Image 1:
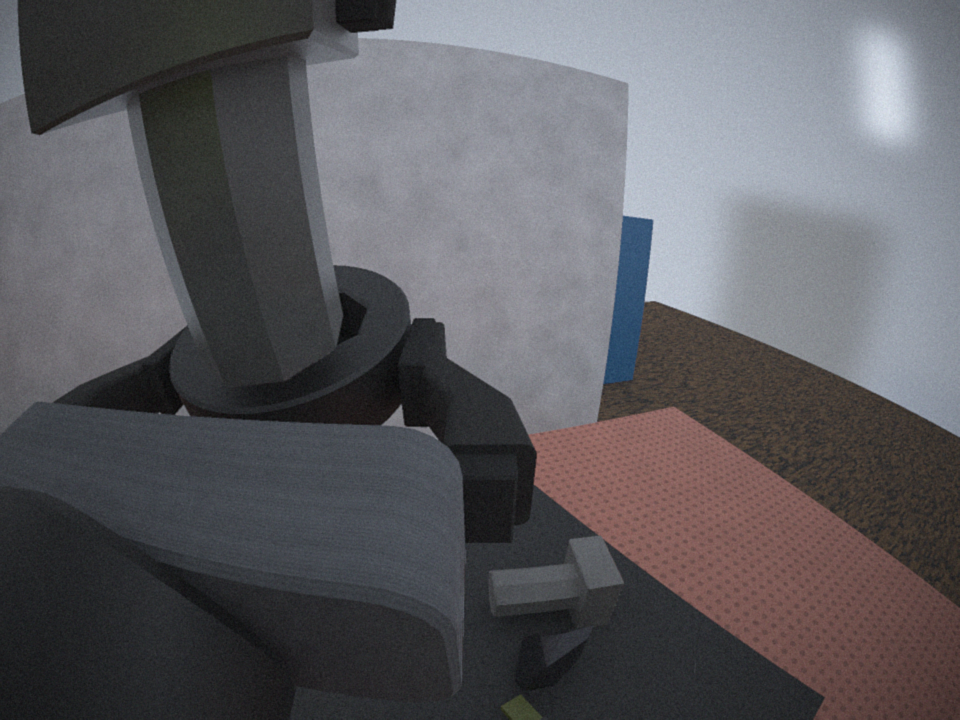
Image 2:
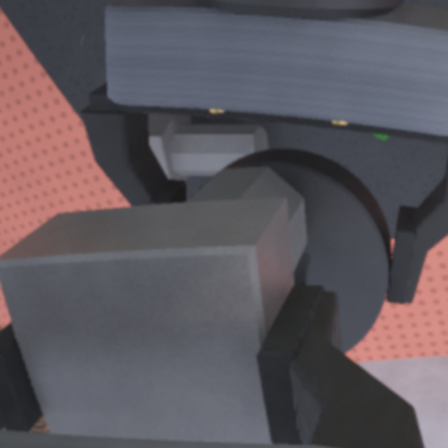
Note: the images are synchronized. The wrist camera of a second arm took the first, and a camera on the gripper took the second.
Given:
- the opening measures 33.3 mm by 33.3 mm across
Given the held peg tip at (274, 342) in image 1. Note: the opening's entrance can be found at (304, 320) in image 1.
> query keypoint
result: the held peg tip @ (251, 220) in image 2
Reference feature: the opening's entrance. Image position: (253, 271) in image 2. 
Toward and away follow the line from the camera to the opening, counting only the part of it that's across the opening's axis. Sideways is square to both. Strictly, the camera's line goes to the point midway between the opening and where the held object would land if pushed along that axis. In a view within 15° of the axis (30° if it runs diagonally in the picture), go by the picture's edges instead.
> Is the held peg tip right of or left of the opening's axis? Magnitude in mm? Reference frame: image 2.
right, 2.9 mm

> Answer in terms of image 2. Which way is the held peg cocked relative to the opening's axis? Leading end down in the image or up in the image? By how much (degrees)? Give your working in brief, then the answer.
Leading end at (251, 220)
50 mm back along its center line: (198, 294)
If it were straight, that would be at (196, 291)
The difference has a component of 3.2 px down in the image
At about 4.09 px/mm, that's 3.2 / 4.09 = 0.8 mm
Its back end leans asin(0.8 / 50) = 1° that way, so its leading end points up in the image
So: up, 1 deg

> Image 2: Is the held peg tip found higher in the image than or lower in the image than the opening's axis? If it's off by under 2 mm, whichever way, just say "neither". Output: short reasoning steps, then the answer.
Leading end at (251, 220), opening at (253, 271)
Gap along the axis ≈ 5.8 mm
Pushed straight in, it lands at (256, 214)
Its miss has a component of 56.3 px up in the image
Scale that way ≈ 3.05 px/mm
Offset = 56.3 / 3.05 = 18.5 mm
So: higher
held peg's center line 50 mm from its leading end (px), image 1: (221, 126)
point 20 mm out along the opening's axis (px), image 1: (288, 253)
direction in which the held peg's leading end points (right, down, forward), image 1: [0.01, 0.80, 0.60]
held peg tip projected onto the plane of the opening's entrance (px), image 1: (280, 362)

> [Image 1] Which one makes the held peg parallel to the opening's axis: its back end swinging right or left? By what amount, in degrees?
0 deg
